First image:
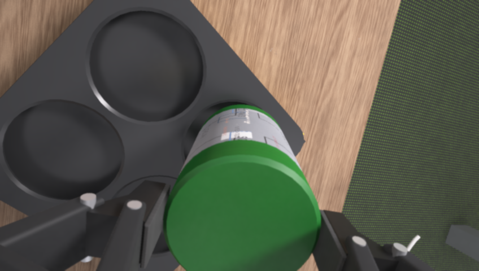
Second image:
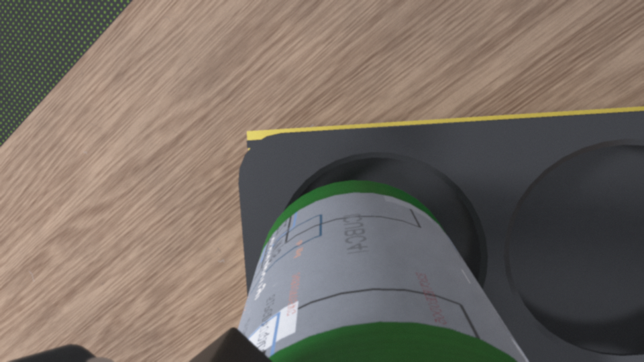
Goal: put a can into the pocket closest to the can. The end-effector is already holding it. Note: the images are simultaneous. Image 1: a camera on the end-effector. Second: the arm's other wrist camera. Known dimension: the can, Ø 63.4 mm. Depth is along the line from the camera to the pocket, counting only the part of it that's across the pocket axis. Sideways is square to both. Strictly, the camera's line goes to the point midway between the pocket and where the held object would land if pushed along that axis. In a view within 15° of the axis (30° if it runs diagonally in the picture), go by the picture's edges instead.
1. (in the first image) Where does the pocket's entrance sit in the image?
(231, 147)
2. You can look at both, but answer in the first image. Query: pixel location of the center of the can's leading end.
(240, 146)
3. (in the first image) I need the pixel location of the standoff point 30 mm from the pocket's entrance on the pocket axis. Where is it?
(240, 163)
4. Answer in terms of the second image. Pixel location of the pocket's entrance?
(377, 257)
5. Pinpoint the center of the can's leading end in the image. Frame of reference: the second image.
(355, 268)
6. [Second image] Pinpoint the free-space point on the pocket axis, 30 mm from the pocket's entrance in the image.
(372, 285)
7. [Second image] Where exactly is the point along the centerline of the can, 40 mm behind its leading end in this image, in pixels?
(365, 342)
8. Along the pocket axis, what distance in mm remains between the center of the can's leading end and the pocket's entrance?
11.8 mm
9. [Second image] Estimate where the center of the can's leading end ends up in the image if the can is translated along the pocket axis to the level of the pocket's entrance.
(358, 259)
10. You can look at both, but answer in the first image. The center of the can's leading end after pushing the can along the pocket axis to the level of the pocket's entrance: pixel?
(237, 141)
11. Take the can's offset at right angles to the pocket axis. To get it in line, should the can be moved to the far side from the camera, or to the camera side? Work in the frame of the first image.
To the far side from the camera, 2.0 mm.
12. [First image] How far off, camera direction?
2.0 mm too close to the camera.
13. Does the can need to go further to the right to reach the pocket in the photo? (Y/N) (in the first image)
N
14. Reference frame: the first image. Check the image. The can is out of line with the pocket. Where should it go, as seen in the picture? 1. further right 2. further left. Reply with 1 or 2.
2
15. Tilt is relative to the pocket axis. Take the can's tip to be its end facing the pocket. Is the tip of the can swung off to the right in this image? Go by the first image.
Yes.
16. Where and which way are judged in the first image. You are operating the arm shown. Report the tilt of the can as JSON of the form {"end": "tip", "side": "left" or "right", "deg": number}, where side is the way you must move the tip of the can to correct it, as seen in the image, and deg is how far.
{"end": "tip", "side": "left", "deg": 11}
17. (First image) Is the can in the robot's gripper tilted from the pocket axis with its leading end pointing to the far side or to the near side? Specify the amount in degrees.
far side, 8°
